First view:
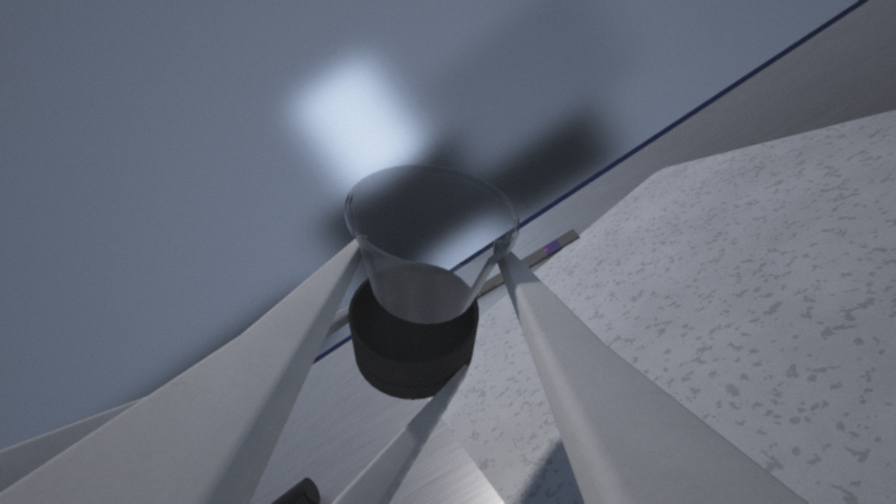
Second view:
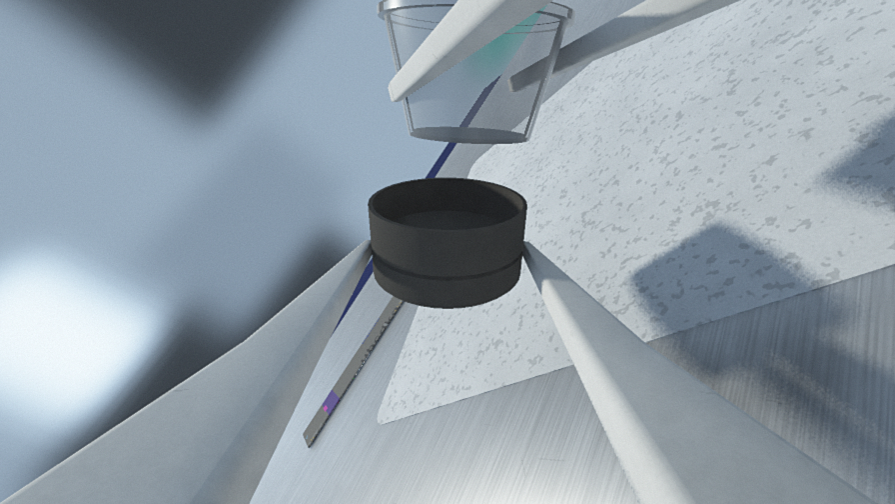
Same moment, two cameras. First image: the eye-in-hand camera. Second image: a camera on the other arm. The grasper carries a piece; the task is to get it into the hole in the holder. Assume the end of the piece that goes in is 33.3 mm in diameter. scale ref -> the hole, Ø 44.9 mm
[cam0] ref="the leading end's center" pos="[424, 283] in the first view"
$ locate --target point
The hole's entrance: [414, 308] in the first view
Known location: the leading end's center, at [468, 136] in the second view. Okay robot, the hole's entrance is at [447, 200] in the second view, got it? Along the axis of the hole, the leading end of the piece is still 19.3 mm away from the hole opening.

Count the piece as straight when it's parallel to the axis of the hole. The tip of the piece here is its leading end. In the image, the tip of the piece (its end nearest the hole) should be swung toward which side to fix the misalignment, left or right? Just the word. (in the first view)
right
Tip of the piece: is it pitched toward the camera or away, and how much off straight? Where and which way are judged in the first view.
Toward, 3°
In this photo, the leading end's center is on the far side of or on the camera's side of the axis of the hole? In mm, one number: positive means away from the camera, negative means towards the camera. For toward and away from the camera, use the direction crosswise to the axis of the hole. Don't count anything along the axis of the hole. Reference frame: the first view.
-5
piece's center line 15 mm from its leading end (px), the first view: [429, 248]
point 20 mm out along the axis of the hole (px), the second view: [448, 131]
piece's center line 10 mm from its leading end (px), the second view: [471, 97]
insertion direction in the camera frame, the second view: [-0.01, 0.89, 0.46]
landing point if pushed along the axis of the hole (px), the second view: [466, 202]
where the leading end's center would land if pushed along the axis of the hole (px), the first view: [423, 319]
